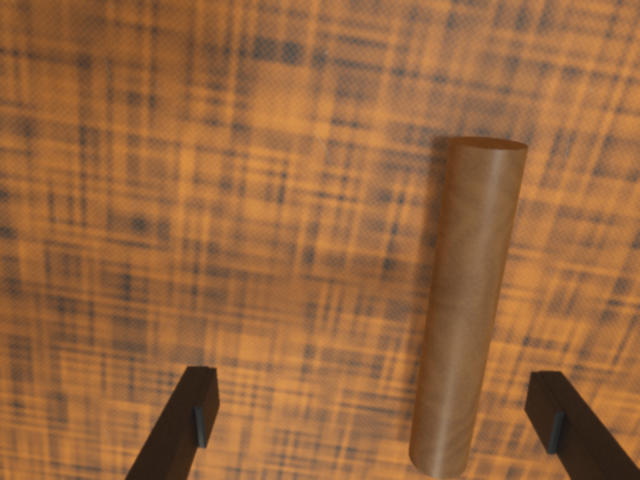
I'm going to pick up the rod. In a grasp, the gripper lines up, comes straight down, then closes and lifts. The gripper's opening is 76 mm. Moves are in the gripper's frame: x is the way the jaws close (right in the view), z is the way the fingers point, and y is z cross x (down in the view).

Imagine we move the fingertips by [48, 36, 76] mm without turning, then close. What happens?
It's held firmly, and lifts cleanly.

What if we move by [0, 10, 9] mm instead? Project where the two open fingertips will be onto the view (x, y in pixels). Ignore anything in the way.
[229, 392] and [508, 396]

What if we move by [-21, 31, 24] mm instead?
[175, 417] and [415, 421]

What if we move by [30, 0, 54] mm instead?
[337, 287] and [556, 289]

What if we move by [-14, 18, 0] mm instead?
[172, 440] and [462, 445]

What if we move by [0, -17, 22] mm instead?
[231, 283] and [506, 286]

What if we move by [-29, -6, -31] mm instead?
[26, 461] and [434, 469]
